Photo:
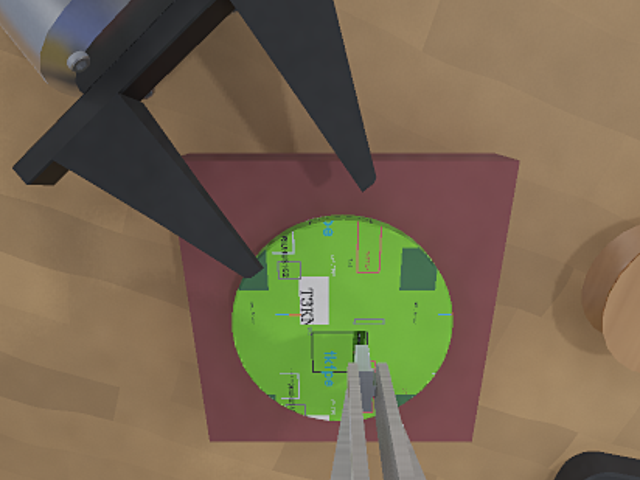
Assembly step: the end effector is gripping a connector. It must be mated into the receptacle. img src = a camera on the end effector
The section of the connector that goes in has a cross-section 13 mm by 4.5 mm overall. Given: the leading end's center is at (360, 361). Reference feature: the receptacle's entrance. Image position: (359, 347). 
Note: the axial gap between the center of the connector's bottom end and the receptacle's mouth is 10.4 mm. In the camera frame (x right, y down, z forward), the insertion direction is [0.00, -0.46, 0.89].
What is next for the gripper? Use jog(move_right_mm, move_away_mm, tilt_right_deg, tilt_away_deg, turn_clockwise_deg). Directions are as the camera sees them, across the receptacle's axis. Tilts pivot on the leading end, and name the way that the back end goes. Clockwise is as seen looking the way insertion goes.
jog(0.0, 0.0, 0, 0, 0)
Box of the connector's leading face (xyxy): [353, 344, 368, 377]
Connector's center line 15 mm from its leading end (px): (363, 384)
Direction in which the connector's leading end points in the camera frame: [0.00, -0.46, 0.89]
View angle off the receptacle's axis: 27°
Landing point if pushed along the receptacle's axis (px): (359, 347)
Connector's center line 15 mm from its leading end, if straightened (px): (363, 384)
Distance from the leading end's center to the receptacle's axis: 0.0 mm
